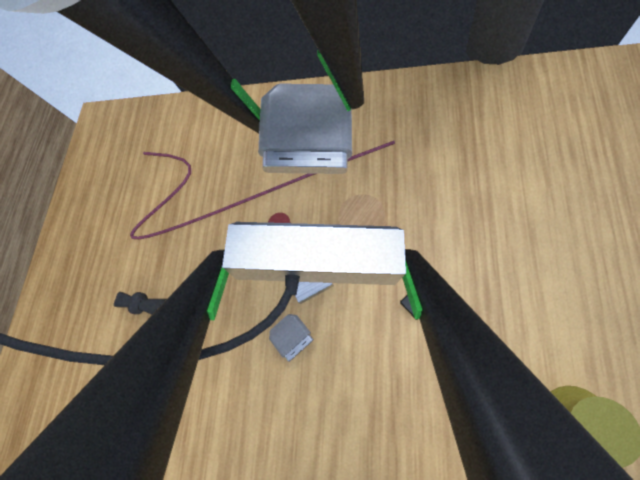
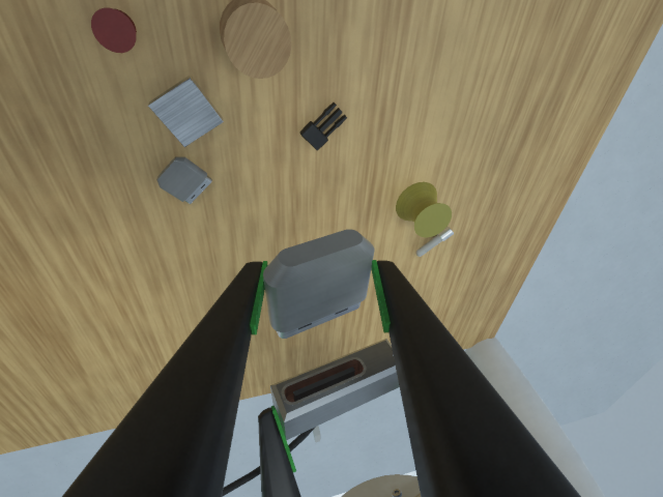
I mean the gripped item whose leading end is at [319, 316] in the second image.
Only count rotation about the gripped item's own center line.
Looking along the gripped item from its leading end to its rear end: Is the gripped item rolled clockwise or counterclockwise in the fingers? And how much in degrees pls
26° clockwise
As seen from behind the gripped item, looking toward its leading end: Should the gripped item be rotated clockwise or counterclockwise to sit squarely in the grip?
Clockwise
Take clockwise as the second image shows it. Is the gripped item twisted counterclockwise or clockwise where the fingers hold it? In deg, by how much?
26° counterclockwise
